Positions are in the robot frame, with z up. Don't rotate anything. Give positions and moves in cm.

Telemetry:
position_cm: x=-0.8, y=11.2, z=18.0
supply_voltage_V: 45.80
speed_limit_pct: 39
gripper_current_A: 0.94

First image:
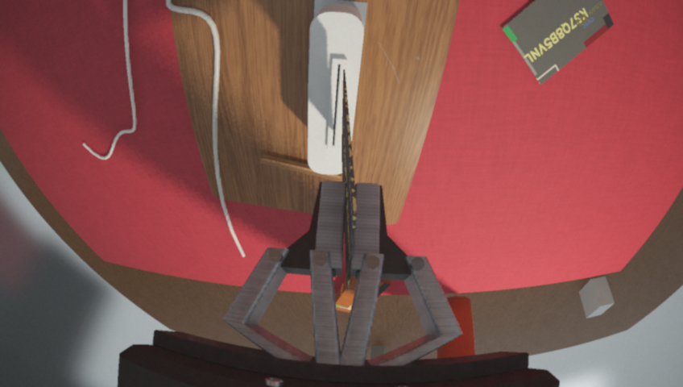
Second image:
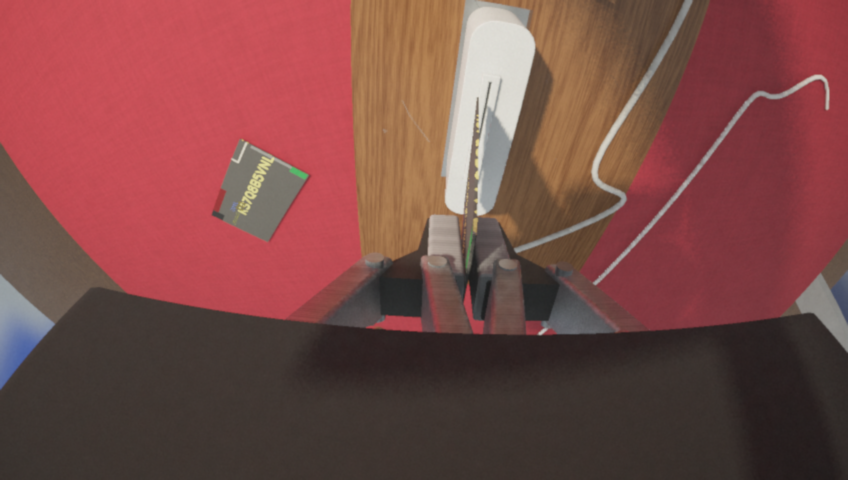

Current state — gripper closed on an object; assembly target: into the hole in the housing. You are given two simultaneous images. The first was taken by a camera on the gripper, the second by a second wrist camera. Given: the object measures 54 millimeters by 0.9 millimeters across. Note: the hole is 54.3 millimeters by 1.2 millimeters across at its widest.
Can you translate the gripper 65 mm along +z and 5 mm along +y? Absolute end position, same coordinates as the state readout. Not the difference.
x=-0.8, y=11.7, z=24.5
